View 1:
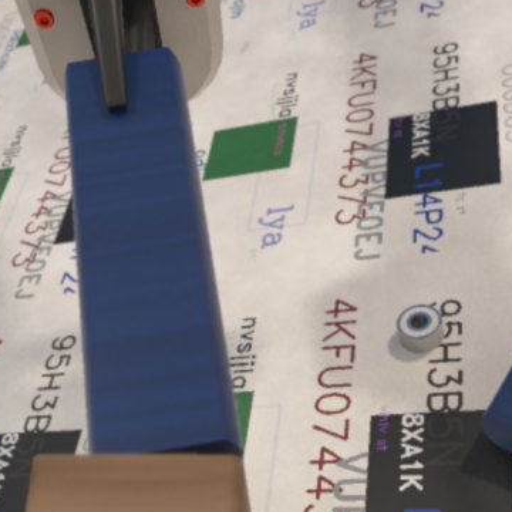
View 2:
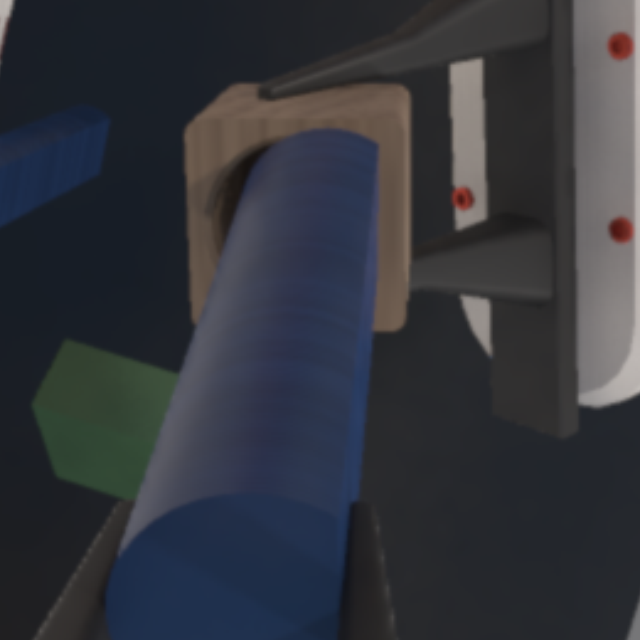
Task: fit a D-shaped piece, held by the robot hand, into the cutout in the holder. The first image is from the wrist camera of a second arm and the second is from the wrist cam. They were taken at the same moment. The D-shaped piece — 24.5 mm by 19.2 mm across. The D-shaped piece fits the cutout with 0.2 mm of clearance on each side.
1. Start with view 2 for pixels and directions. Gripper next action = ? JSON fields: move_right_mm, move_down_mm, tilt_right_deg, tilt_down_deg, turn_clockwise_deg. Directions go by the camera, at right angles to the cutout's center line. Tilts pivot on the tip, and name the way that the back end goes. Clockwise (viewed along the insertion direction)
{"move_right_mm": -4.9, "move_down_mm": 3.1, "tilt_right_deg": 0, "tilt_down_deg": -10, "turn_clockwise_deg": -1}
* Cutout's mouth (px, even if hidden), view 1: (152, 490)
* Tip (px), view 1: (168, 466)
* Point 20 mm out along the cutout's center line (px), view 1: (161, 382)
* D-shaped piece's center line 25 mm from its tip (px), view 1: (153, 334)
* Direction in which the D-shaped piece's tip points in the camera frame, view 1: [0.15, 0.89, -0.43]
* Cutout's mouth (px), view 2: (296, 227)
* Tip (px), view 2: (329, 209)
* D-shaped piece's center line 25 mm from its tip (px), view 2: (314, 287)
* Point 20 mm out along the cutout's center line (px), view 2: (281, 263)
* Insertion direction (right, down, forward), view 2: [0.02, -0.22, 0.98]
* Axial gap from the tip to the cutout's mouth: 2.3 mm
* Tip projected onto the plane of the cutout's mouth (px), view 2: (330, 206)
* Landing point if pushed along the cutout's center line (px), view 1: (167, 480)
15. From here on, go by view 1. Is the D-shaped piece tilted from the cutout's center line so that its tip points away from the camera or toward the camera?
Toward
